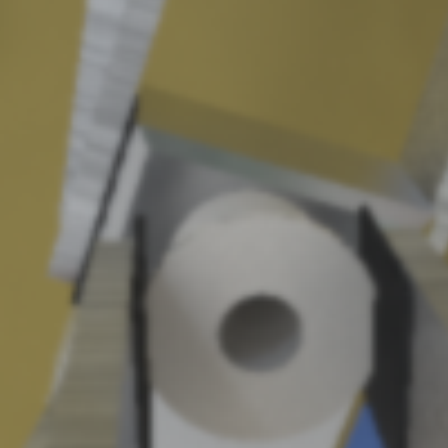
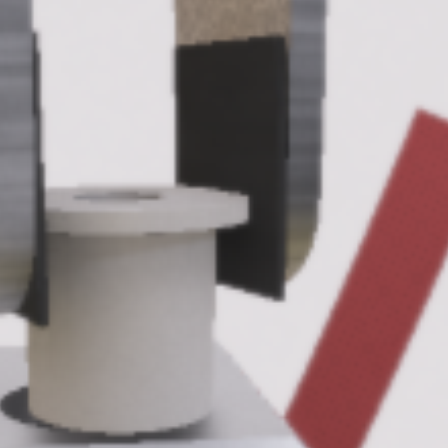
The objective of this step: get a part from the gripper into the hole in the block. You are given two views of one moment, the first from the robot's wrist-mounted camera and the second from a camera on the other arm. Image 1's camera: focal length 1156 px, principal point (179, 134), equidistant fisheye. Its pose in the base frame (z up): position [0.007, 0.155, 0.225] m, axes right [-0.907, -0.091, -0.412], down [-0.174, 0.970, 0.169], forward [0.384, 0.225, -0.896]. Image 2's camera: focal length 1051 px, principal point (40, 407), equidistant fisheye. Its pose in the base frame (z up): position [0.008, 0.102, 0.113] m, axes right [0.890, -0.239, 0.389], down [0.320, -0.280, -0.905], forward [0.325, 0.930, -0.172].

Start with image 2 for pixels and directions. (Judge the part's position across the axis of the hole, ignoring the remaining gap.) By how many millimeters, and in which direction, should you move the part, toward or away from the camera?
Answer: 3.3 mm away from the camera
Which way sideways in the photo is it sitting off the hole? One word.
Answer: right
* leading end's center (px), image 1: (246, 265)
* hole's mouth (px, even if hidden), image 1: (260, 296)
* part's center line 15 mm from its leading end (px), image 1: (256, 311)
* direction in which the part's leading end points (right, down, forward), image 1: [-0.02, -0.23, 0.97]
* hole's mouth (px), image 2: (89, 402)
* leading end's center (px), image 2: (121, 403)
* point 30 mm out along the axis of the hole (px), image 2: (83, 120)
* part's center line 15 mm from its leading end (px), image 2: (119, 261)
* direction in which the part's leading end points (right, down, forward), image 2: [0.03, 0.96, 0.29]
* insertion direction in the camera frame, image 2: [0.03, 0.96, 0.29]
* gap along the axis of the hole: 0.0008 m
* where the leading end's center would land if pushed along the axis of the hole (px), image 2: (121, 410)
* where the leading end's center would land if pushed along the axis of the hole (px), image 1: (246, 263)
